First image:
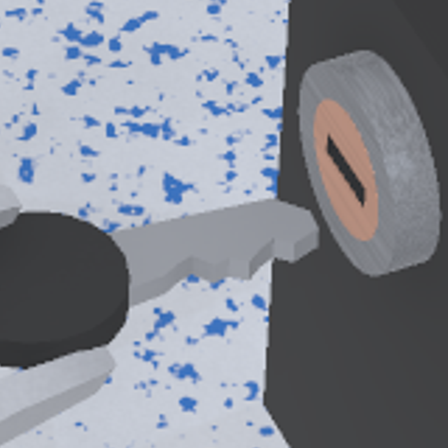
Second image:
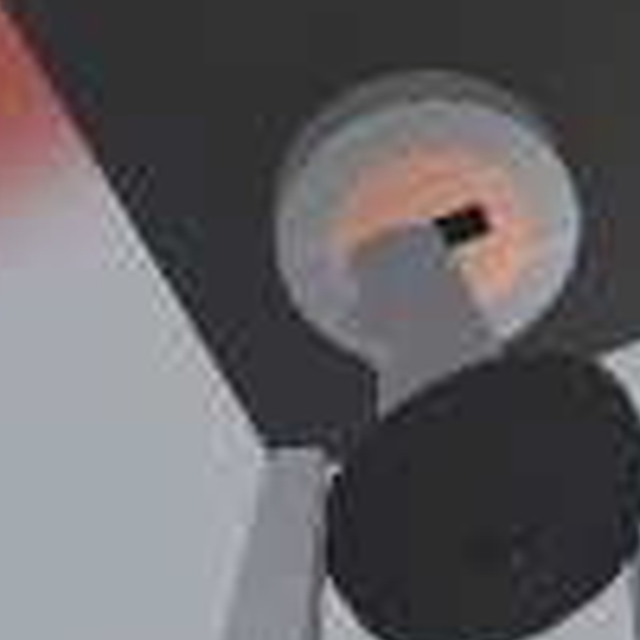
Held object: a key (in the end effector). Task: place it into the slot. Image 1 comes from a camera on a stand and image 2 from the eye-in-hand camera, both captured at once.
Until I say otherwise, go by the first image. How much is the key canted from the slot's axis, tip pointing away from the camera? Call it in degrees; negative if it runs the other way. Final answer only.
-4
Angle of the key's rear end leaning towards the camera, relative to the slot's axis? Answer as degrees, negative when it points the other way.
-4
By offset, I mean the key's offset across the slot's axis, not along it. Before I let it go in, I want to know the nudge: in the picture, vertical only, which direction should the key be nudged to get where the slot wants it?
Up
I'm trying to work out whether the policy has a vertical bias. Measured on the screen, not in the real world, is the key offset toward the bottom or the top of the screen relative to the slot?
Bottom
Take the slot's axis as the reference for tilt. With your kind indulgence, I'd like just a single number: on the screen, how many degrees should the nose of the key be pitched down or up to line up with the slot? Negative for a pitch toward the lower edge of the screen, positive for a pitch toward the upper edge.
+5°
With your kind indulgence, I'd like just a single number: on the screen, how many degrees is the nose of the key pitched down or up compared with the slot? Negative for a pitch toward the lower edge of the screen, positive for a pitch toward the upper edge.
-5°
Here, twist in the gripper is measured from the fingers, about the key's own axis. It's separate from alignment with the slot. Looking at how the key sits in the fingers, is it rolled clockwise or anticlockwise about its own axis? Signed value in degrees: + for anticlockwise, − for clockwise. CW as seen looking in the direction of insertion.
24
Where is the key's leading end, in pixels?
(313, 228)
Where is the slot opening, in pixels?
(346, 170)
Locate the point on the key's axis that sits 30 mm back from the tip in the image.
(20, 291)
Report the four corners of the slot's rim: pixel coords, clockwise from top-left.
(327, 131), (366, 189), (364, 209), (326, 151)
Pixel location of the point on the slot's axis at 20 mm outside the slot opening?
(160, 226)
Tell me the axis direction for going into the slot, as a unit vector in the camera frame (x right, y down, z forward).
[0.91, -0.29, 0.30]
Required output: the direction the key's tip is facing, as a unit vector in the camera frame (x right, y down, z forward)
[0.95, -0.21, 0.24]
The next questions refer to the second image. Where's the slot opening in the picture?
(430, 239)
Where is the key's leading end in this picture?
(379, 249)
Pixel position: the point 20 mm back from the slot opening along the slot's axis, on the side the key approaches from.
(471, 400)
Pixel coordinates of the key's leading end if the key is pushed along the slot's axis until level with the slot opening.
(372, 215)
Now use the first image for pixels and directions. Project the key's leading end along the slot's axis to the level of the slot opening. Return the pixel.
(357, 215)
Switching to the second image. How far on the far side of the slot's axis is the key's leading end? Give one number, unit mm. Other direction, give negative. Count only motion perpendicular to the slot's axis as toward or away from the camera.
-2.9
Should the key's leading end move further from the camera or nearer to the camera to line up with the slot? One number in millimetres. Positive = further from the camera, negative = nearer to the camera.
2.9
